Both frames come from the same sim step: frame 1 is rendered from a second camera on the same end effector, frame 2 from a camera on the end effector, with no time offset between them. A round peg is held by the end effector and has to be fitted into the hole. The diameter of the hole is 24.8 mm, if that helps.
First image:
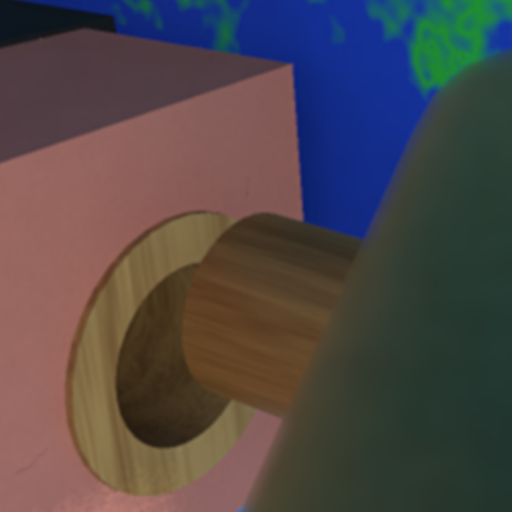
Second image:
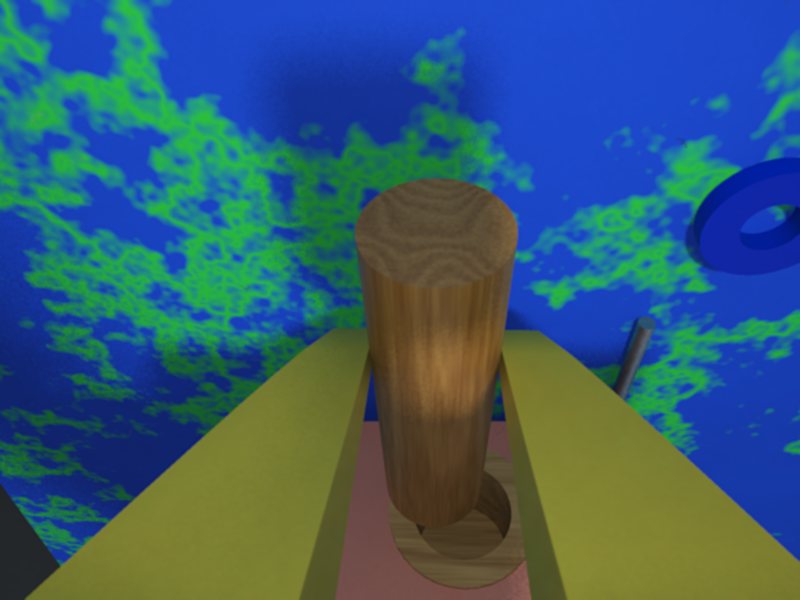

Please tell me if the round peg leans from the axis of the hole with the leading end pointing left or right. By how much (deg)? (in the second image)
2° left

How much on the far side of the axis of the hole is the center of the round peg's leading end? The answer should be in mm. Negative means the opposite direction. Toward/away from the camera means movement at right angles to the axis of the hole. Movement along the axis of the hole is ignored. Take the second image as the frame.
4.9

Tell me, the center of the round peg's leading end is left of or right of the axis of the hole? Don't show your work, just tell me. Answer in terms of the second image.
left

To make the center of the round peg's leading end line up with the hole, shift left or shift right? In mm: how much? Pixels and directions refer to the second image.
6.9 mm right

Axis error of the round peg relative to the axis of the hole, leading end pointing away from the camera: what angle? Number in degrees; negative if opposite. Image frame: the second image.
1
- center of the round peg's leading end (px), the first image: (249, 303)
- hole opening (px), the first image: (189, 355)
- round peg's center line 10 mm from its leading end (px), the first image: (313, 325)
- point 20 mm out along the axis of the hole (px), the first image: (315, 395)
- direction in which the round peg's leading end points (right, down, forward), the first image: [-0.89, -0.26, 0.38]
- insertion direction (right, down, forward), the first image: [-0.89, -0.22, 0.39]
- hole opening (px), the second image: (462, 509)
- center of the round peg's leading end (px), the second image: (433, 480)
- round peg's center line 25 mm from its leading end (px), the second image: (434, 431)
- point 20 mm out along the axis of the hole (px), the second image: (462, 474)
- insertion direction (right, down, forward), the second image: [0.07, 0.67, 0.74]
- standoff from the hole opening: 6.7 mm
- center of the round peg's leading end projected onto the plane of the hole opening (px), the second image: (434, 491)
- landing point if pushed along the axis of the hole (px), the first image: (209, 292)
